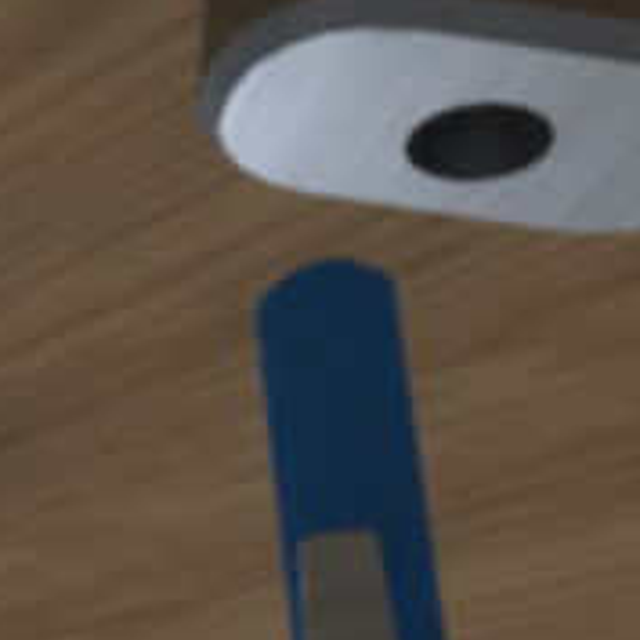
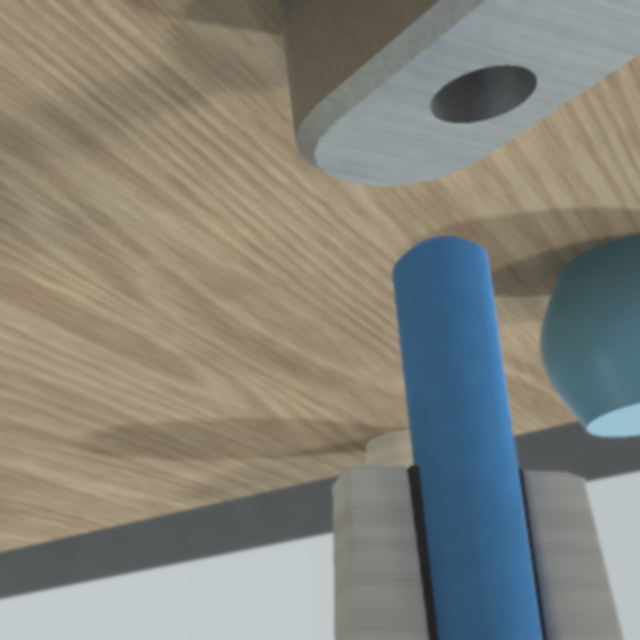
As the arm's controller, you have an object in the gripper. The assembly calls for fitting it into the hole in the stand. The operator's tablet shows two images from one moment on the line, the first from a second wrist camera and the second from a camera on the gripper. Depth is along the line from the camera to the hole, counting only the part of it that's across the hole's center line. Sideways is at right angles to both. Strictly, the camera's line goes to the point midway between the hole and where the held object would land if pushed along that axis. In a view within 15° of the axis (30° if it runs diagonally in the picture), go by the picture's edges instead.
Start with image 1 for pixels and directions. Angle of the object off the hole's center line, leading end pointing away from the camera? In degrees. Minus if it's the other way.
5
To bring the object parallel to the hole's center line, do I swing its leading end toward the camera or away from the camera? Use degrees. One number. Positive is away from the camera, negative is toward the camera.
-5
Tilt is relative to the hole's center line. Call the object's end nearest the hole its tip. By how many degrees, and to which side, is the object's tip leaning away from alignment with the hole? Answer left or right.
9 degrees, left
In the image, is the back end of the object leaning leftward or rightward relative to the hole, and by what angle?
Rightward, 9°
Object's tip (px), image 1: (322, 286)
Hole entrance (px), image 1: (478, 143)
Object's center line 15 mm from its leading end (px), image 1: (349, 492)
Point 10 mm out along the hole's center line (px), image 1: (471, 283)
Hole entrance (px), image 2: (483, 95)
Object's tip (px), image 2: (438, 254)
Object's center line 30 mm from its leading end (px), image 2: (474, 544)
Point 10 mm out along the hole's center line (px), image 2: (497, 198)
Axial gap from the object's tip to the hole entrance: 10.9 mm
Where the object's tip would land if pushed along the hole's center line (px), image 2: (423, 149)
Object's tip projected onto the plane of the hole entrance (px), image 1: (332, 134)
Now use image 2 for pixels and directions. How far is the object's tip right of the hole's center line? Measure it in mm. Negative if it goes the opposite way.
-5.8
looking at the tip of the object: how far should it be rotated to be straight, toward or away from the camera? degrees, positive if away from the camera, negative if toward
-11°
